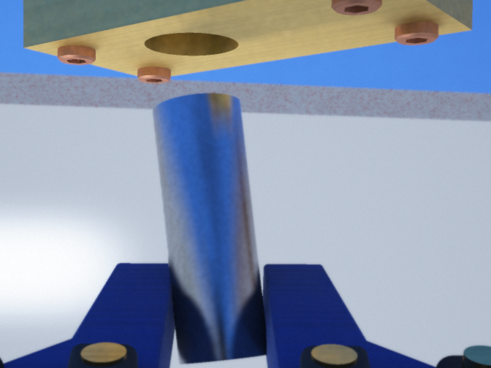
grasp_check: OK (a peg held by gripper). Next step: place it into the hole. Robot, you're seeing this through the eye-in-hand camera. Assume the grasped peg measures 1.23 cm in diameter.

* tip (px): [196, 107]
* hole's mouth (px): [191, 44]
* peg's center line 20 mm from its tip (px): [211, 248]
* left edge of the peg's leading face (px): [152, 112]
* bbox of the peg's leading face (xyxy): [152, 93, 240, 120]
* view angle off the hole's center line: 76°
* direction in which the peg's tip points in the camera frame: [-0.11, -0.99, 0.08]
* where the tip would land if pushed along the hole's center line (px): [196, 36]
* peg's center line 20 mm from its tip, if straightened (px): [195, 250]
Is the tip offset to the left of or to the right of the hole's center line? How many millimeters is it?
0.8 mm right
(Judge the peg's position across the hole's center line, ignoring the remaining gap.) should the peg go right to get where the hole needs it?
no
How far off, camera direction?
4.8 mm too close to the camera.
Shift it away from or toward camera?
Away
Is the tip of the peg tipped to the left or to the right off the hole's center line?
left
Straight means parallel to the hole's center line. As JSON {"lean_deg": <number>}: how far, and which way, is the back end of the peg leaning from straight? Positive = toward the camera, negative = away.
{"lean_deg": 8}
